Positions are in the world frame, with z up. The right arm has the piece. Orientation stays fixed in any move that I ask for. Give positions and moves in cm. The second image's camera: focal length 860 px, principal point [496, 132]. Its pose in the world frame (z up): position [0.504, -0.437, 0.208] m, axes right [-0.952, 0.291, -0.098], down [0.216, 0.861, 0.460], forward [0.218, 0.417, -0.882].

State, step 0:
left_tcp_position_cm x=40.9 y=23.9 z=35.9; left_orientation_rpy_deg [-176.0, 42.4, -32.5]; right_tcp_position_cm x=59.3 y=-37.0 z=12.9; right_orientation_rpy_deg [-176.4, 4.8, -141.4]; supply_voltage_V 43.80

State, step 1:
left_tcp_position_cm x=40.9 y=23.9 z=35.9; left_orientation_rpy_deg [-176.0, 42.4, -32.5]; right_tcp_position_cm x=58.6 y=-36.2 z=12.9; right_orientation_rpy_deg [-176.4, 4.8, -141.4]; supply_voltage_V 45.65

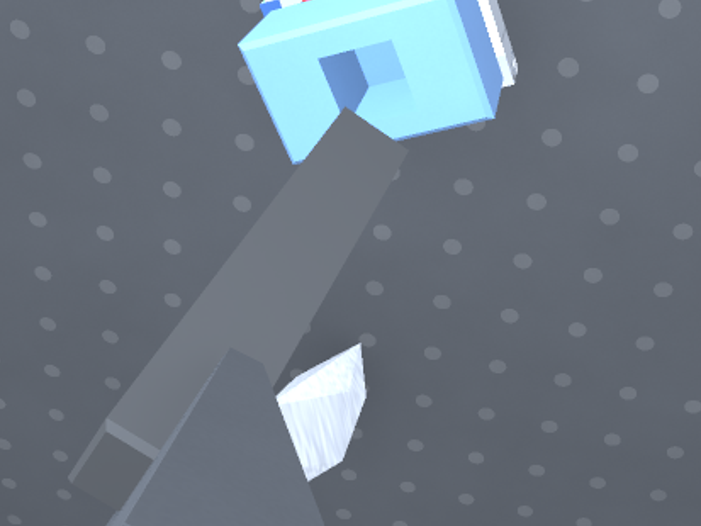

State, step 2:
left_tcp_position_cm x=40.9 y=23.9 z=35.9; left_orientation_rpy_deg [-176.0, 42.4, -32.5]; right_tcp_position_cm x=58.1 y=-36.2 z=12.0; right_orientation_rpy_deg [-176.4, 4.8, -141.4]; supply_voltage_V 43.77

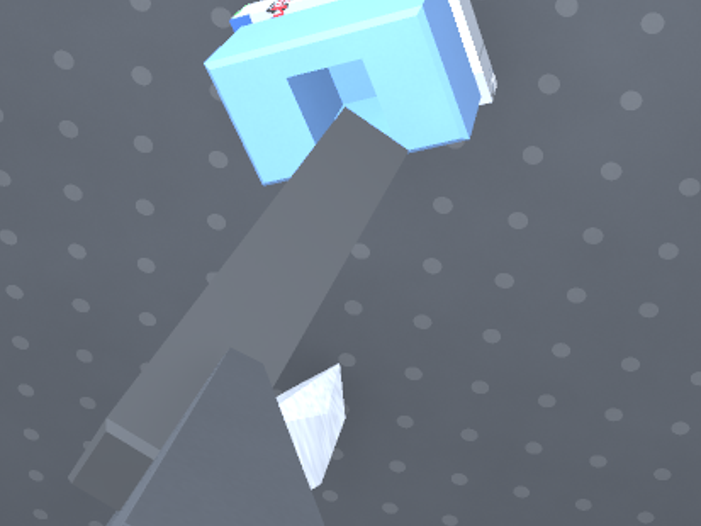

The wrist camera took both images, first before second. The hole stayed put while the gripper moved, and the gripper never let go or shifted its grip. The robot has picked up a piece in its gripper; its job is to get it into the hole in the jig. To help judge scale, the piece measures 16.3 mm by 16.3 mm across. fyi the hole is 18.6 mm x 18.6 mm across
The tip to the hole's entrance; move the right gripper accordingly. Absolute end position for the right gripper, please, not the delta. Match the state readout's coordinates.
x=58.7 y=-36.9 z=10.8
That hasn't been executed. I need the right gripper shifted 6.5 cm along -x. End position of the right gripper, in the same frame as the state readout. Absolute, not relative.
x=51.6 y=-36.2 z=12.0
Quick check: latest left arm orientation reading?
[-176.0, 42.4, -32.5]
